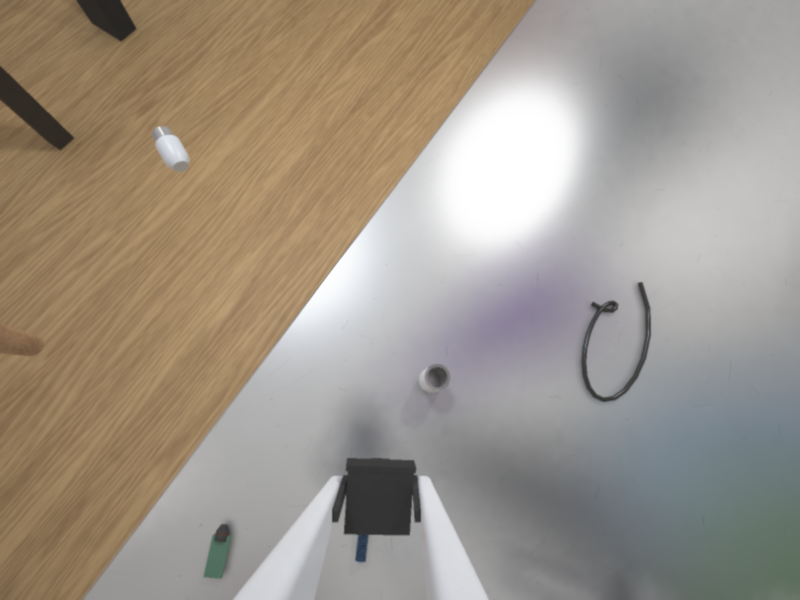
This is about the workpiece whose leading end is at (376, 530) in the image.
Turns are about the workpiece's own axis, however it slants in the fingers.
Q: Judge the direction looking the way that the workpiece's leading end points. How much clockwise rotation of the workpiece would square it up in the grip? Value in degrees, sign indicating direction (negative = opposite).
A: 5
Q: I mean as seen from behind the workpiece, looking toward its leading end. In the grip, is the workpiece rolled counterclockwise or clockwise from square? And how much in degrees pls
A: Counterclockwise, 5°
